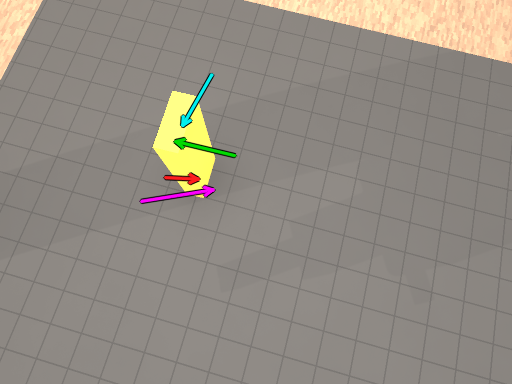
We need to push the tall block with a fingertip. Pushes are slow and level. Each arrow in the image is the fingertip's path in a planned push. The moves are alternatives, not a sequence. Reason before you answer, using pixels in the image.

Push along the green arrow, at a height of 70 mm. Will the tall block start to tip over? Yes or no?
Center of mass: (190, 154)
Path: (234, 155) to (175, 141)
The push is 70 mm up, and the edge of the base is 7 mm past the center of mass.
Tipping takes table friction over about 0.1, and most tables have more.
Answer: Yes

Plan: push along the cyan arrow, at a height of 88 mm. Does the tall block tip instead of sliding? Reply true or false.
Center of mass: (190, 154)
Path: (211, 74) to (182, 125)
The push is 88 mm up, and the edge of the base is 18 mm past the center of mass.
Tipping takes table friction over about 0.2, and most tables have more.
Answer: true
